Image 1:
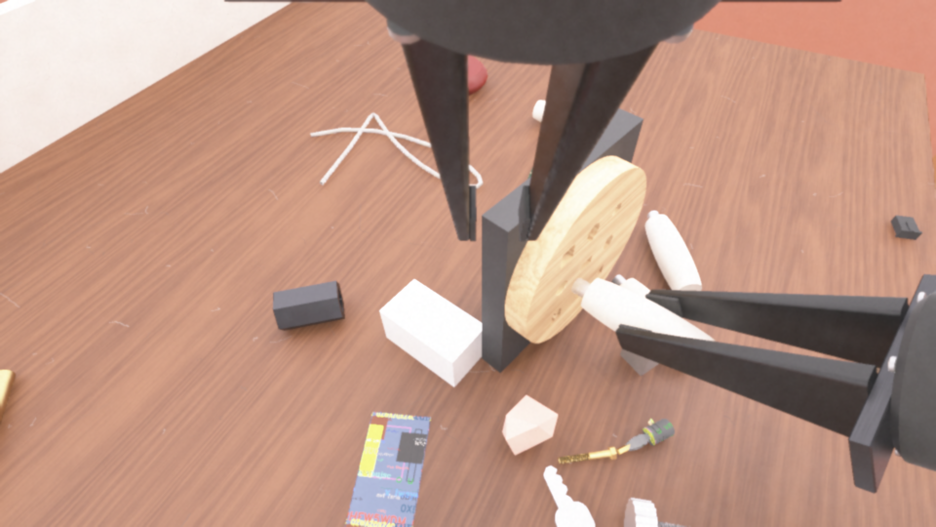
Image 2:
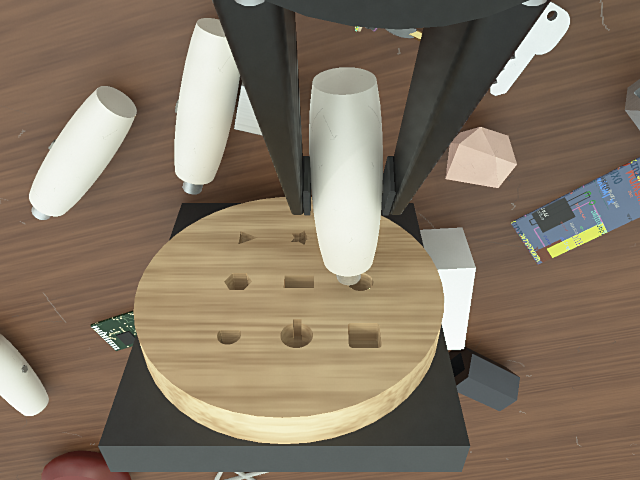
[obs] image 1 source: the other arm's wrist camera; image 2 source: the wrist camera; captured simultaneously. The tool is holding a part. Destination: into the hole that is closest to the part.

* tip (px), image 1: [575, 284]
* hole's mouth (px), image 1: [561, 288]
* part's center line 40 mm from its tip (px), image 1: [642, 322]
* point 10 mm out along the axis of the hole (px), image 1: [576, 297]
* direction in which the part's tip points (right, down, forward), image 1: [-0.77, -0.46, 0.44]
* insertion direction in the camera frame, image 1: [-0.74, -0.51, 0.45]
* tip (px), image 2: [348, 277]
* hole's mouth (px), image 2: [359, 281]
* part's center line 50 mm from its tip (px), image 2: [346, 162]
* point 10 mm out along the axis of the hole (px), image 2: [361, 261]
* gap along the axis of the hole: 5 mm
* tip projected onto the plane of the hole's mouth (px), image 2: [348, 287]
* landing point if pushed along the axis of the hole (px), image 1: [567, 279]
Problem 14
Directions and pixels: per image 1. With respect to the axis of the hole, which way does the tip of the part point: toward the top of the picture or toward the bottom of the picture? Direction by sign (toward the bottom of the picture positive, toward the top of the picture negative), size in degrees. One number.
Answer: +3.3
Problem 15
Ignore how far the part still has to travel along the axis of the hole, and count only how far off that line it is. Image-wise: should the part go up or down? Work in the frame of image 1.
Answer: Down
